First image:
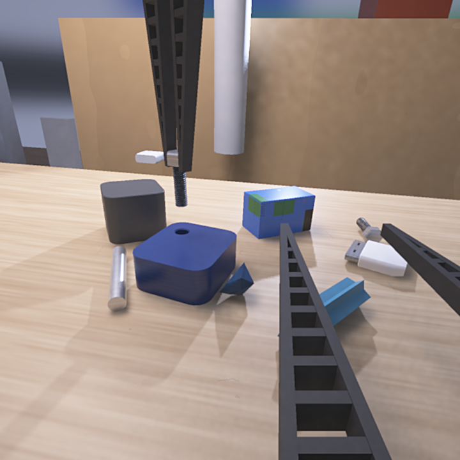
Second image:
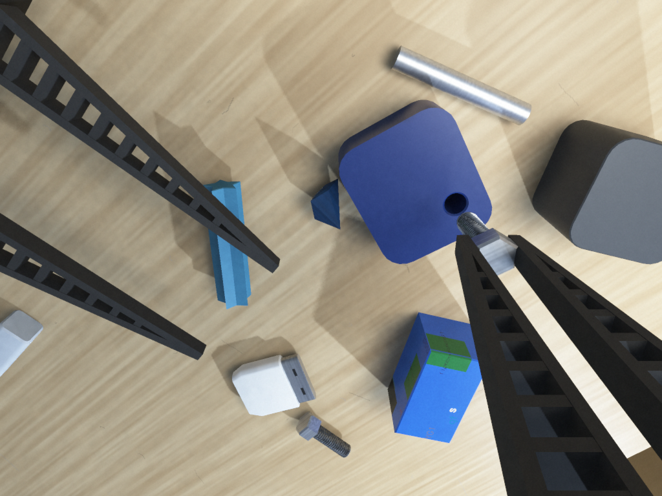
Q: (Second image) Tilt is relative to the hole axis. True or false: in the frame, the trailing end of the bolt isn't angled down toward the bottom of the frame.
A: True

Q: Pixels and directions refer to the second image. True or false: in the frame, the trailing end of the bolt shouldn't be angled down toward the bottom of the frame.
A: False
